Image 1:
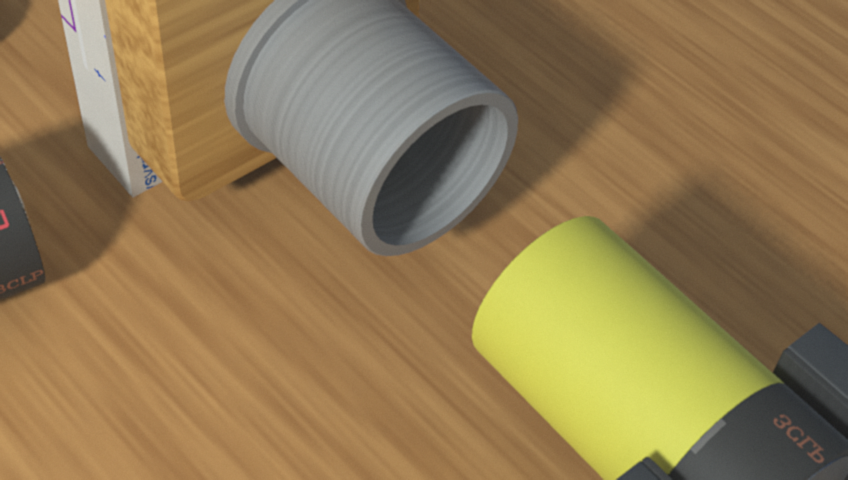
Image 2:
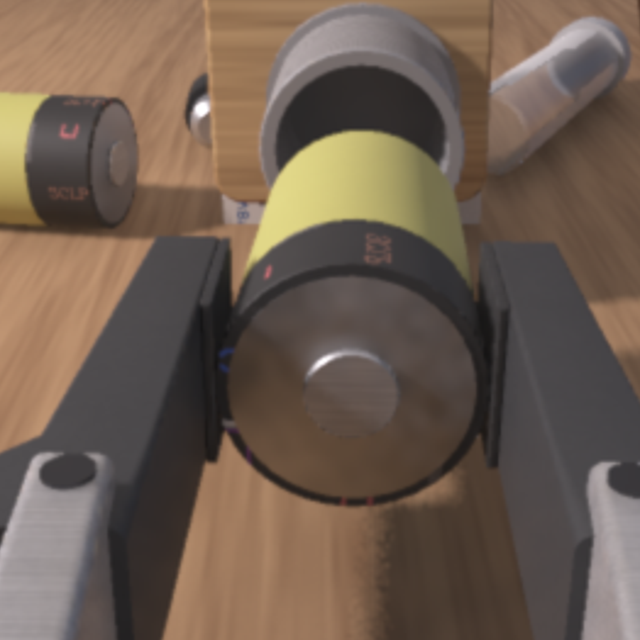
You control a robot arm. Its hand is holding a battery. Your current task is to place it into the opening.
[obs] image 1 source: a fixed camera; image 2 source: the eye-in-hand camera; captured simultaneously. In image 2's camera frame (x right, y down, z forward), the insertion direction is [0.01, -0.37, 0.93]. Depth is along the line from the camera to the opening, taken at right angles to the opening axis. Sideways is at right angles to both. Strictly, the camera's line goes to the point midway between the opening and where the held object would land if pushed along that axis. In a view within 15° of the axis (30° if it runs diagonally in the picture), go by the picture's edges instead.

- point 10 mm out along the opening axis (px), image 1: (475, 209)
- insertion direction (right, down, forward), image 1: [-0.64, -0.62, 0.45]
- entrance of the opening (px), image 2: (362, 150)
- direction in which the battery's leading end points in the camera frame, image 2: [0.02, -0.35, 0.93]
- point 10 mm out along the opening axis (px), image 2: (361, 166)
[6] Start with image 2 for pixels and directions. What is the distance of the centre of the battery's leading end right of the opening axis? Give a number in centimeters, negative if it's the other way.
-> 0.0
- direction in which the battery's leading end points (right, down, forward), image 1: [-0.63, -0.62, 0.47]
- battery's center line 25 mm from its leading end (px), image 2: (358, 278)
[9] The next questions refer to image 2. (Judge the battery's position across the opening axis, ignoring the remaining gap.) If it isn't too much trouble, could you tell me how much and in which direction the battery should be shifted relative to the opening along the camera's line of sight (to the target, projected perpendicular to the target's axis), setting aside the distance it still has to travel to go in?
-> 5 mm toward the camera
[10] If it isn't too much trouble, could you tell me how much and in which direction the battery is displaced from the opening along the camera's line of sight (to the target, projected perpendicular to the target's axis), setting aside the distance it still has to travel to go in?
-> 5 mm away from the camera
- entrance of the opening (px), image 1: (441, 176)
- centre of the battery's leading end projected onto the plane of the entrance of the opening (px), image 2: (363, 174)
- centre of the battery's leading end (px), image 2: (362, 224)
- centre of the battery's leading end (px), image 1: (539, 285)
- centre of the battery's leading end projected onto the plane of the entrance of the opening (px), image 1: (441, 192)
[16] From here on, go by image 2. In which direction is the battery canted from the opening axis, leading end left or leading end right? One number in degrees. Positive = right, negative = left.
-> +0.8
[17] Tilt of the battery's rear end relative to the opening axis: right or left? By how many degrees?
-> 0.8 degrees left
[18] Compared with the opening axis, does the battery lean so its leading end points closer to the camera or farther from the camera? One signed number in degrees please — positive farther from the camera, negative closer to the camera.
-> +1.1
